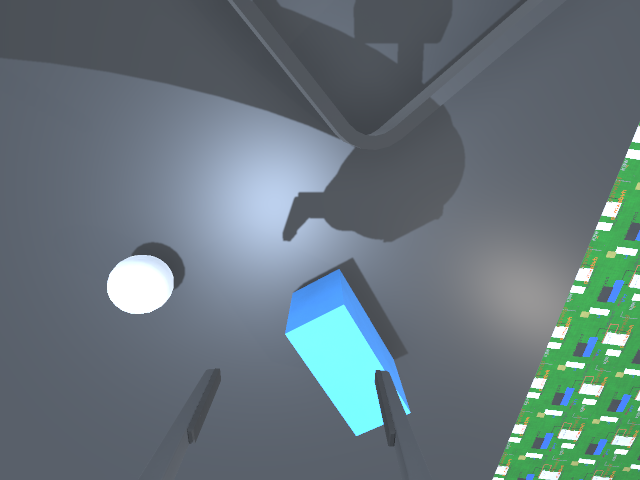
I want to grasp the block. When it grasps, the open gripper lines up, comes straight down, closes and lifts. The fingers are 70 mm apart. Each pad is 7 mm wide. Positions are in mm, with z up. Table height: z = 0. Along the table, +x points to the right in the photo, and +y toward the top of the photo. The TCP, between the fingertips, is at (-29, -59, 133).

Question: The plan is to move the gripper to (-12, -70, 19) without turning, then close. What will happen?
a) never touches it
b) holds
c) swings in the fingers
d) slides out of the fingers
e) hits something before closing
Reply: d

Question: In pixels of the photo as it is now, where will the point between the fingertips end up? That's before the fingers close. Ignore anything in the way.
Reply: (329, 286)

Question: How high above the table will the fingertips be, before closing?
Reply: 19 mm

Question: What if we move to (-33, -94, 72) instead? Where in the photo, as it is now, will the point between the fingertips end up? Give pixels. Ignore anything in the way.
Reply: (298, 353)

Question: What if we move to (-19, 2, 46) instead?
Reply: (319, 204)

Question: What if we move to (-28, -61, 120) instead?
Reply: (300, 359)

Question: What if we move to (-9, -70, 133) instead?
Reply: (340, 395)
